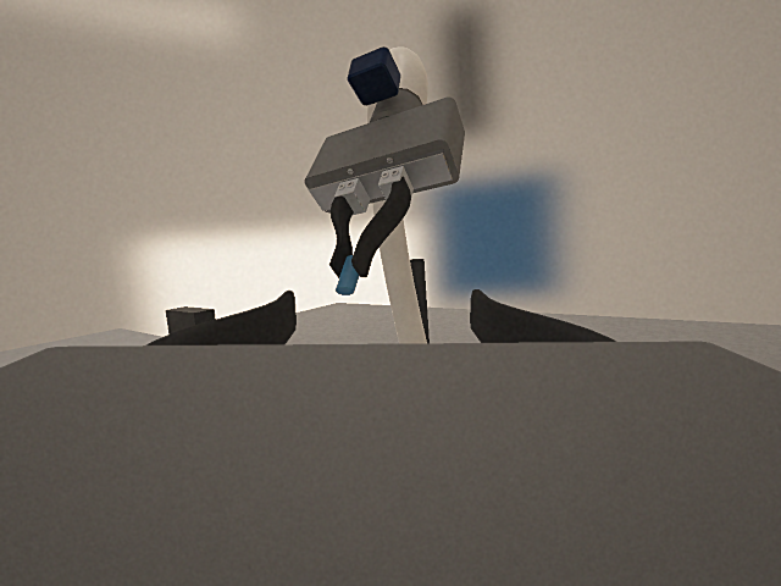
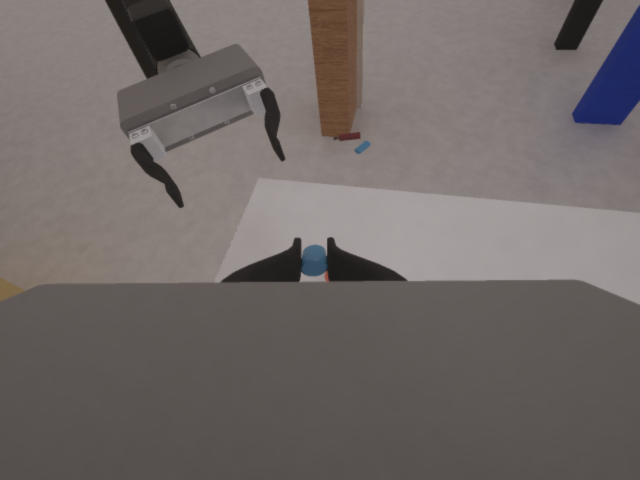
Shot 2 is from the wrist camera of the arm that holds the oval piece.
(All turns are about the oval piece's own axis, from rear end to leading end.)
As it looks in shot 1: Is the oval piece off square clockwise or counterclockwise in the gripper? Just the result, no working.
clockwise
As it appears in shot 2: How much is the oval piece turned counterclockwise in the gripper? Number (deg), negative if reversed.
8
